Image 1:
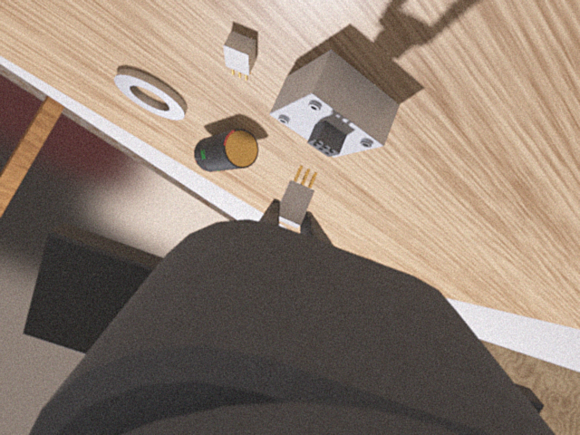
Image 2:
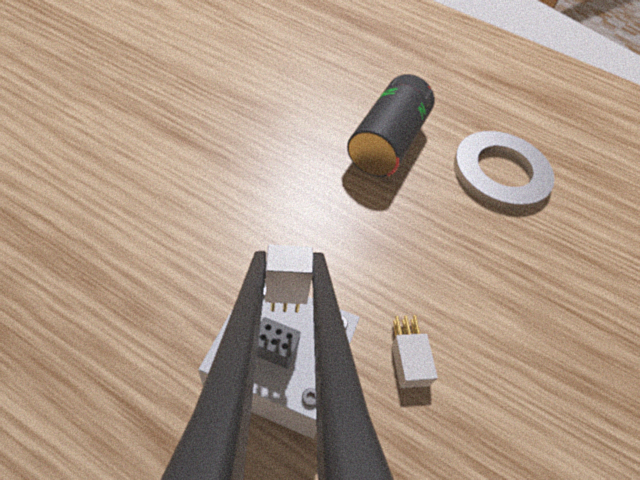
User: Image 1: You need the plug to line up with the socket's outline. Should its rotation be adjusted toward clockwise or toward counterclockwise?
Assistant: It should be adjusted toward clockwise.
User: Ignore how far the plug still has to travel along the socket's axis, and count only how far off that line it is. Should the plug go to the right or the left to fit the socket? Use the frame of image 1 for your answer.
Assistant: It should go to the right.
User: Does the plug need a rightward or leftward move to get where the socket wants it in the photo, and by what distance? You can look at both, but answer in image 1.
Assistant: Rightward, 2.4 mm
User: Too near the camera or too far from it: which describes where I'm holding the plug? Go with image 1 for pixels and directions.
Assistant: Too far from it.
